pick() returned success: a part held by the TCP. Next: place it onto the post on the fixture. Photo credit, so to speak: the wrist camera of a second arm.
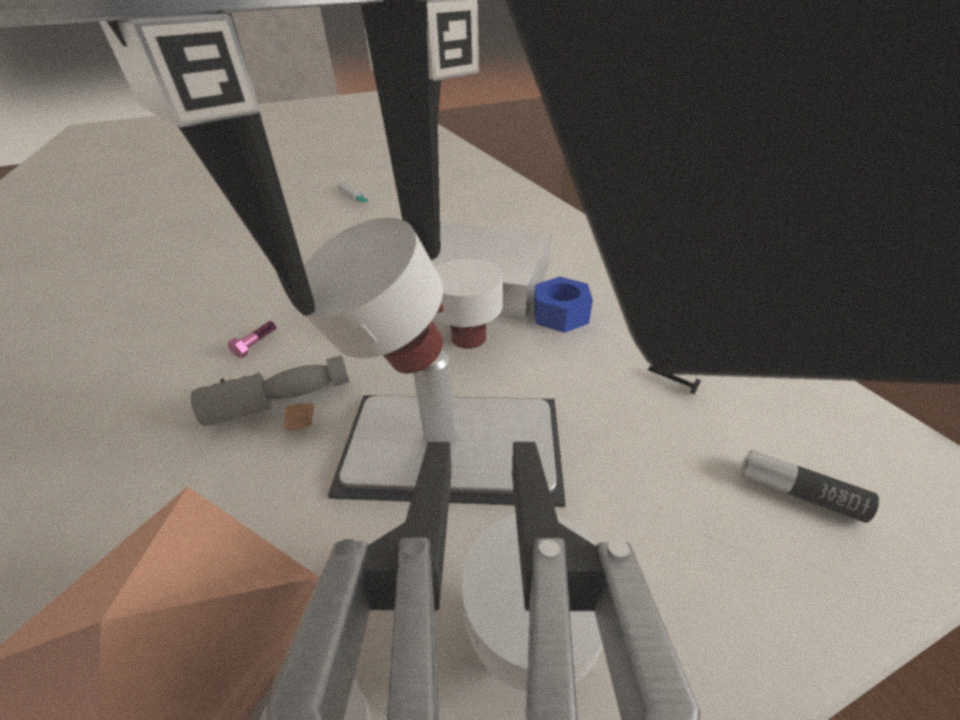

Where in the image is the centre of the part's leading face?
(416,349)

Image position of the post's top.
(429,355)

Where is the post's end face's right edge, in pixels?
(444,353)

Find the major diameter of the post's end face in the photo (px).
30 px

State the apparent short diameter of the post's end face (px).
19 px

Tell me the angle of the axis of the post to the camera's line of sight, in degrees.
50.9°

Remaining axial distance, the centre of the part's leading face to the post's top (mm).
10.1 mm

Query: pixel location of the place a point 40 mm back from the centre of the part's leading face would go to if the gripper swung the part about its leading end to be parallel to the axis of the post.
(403,264)

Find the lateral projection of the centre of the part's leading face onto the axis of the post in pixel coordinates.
(427,337)

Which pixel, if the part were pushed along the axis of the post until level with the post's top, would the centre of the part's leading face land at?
(419,367)

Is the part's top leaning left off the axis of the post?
yes

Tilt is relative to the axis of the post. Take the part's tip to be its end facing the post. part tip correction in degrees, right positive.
-19.5

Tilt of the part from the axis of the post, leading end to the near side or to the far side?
far side

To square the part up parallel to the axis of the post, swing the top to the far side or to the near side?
far side

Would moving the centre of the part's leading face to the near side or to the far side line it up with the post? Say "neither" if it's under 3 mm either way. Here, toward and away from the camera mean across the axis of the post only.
far side

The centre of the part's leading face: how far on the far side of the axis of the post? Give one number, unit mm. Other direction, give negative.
-7.3
